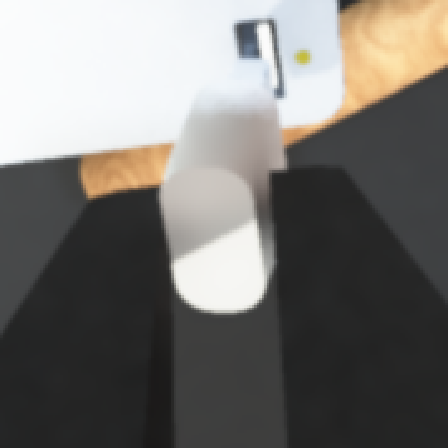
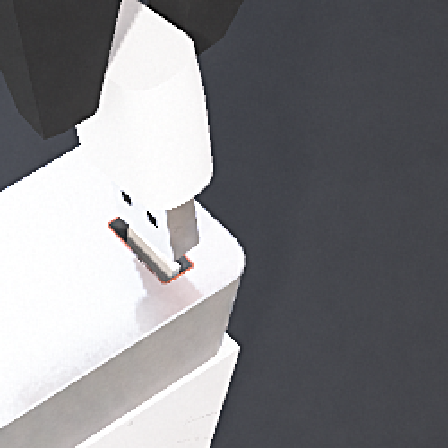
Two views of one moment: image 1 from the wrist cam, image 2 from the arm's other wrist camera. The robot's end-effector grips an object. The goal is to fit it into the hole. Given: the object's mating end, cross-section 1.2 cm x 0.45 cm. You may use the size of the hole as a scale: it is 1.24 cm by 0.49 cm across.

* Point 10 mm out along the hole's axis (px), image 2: (158, 192)
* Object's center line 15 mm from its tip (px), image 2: (142, 142)
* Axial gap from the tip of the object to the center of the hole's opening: 6 mm
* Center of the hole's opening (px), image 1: (261, 61)
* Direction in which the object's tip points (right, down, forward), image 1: [0.11, -0.48, 0.87]
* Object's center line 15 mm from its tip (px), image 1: (237, 165)
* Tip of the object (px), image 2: (158, 229)
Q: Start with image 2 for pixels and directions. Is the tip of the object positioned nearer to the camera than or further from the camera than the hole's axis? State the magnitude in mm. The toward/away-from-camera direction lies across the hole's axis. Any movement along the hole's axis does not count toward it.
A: Nearer, 2 mm
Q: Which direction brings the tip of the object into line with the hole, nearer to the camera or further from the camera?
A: Further
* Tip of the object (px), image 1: (257, 101)
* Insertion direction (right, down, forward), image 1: [-0.08, -0.62, 0.78]
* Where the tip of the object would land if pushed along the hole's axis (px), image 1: (255, 75)
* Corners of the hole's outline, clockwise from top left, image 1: (234, 23), (274, 18), (286, 97), (248, 102)
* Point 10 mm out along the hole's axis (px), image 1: (265, 110)
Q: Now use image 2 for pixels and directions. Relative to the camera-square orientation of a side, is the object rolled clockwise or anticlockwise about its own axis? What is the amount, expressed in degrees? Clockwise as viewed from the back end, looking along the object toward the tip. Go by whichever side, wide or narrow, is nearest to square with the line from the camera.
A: Anticlockwise, 31 deg
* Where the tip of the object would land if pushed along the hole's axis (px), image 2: (153, 257)
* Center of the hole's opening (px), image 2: (150, 244)
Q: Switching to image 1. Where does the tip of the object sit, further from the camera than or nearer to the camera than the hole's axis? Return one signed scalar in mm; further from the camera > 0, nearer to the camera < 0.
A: 2
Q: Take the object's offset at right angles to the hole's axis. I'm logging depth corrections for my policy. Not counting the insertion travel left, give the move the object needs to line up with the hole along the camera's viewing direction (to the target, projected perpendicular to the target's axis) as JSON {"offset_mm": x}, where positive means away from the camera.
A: {"offset_mm": -2}
